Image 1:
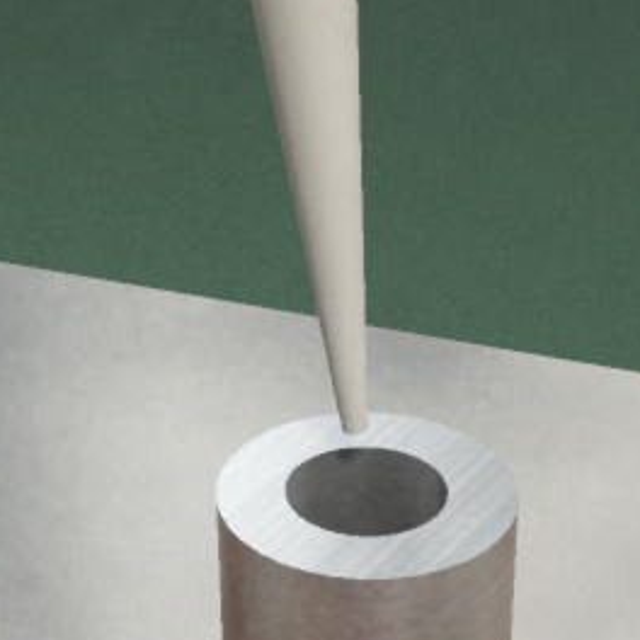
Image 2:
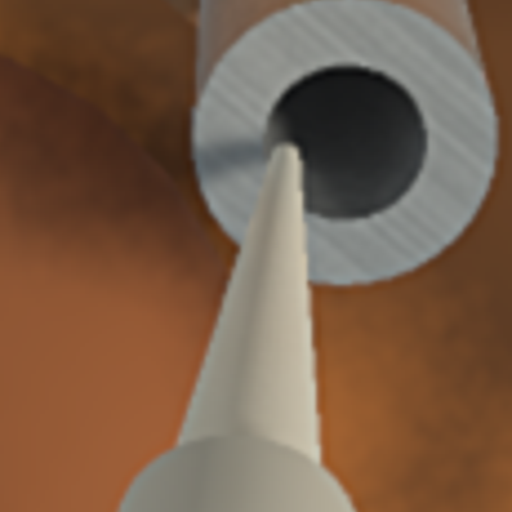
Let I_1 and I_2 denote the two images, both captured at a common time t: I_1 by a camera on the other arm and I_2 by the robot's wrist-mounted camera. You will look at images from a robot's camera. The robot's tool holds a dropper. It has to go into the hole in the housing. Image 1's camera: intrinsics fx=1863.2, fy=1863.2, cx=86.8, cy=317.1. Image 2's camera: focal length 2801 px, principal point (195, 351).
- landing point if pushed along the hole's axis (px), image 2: (285, 144)
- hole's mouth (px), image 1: (365, 490)
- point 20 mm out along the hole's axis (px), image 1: (367, 258)

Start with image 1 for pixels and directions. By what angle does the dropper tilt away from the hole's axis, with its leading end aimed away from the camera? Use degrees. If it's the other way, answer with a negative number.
-3

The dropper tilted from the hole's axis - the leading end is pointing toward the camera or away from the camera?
toward
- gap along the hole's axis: 2.8 mm
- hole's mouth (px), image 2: (345, 143)
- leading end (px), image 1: (355, 428)

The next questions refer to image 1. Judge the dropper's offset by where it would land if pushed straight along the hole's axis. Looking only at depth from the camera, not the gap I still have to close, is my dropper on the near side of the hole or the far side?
It's on the far side.

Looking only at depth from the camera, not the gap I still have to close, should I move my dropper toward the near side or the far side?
Toward the near side.
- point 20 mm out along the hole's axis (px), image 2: (355, 237)
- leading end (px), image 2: (285, 156)
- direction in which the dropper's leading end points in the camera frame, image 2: [0.08, -0.48, 0.87]
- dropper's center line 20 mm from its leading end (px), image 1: (327, 193)
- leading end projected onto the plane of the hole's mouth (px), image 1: (355, 458)

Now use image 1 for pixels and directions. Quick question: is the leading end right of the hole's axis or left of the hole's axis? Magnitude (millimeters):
0.8 mm left

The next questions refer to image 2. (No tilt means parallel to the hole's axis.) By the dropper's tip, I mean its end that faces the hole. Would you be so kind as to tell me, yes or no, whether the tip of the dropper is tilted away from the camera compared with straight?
No

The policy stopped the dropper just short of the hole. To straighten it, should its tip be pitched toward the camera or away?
Its tip should be pitched away from the camera.

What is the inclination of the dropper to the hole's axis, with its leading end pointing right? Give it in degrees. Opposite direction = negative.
4

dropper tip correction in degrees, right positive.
-4
